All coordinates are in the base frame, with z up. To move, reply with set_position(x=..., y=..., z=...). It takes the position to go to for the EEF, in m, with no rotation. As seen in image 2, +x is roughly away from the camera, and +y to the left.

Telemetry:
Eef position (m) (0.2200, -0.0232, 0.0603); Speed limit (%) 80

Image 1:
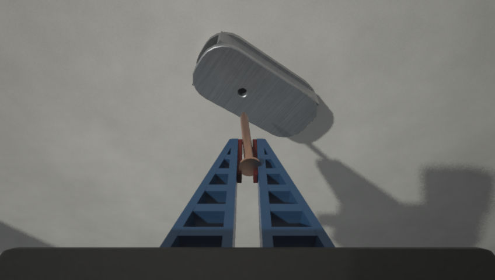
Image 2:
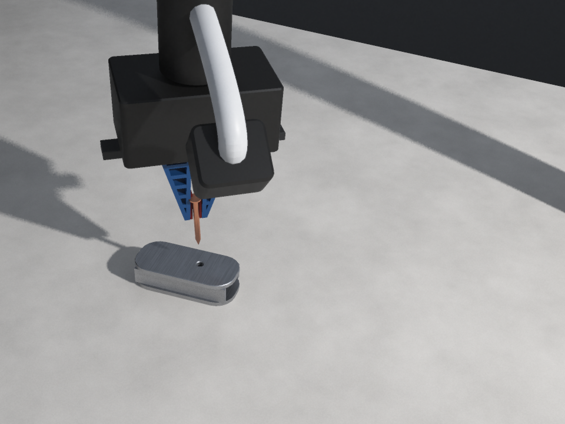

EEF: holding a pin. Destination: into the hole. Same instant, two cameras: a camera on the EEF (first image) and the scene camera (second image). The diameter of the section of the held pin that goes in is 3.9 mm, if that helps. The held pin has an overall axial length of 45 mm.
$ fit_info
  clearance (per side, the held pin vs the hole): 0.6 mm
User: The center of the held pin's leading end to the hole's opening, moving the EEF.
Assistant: set_position(x=0.2195, y=-0.0241, z=0.0432)
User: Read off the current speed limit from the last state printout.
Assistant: 80%
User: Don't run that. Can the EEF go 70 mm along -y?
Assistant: set_position(x=0.2200, y=-0.0932, z=0.0603)
